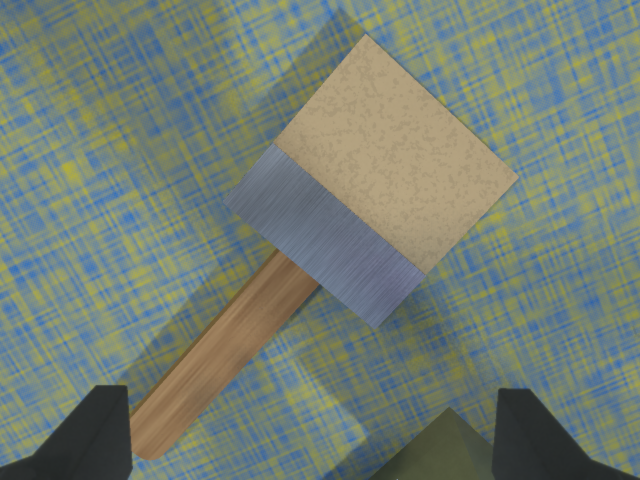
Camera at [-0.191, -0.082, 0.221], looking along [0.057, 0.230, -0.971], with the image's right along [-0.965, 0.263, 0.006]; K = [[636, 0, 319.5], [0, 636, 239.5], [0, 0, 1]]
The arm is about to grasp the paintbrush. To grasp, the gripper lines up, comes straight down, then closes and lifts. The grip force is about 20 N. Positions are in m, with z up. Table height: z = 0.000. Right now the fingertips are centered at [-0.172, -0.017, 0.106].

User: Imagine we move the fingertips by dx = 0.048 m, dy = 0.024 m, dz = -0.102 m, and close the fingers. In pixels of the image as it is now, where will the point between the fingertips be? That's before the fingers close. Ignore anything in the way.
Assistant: [207, 370]

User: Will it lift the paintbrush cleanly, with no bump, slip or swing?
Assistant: Yes.
